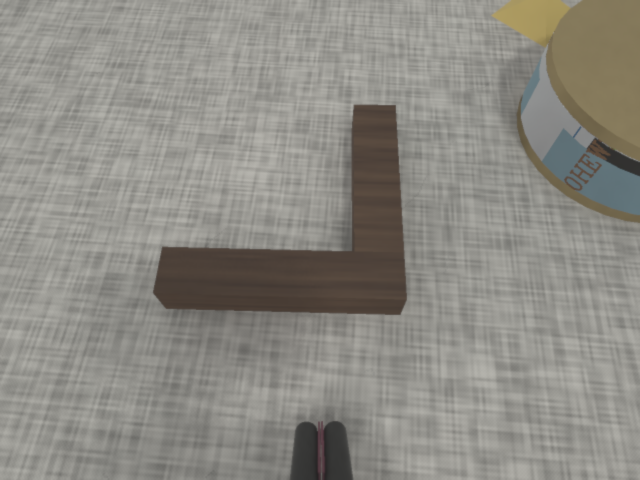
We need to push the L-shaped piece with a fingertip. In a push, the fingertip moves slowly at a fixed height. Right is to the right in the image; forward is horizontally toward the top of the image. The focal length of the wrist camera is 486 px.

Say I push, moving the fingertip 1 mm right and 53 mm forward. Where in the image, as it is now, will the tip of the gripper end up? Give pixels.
(323, 271)

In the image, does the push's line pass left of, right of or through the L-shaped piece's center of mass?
Through it

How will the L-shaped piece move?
It slides along with almost no turn.

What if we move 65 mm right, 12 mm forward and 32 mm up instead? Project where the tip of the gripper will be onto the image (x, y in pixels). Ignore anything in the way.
(596, 376)

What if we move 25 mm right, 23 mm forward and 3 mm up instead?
(403, 361)

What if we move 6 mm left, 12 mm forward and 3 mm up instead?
(301, 397)
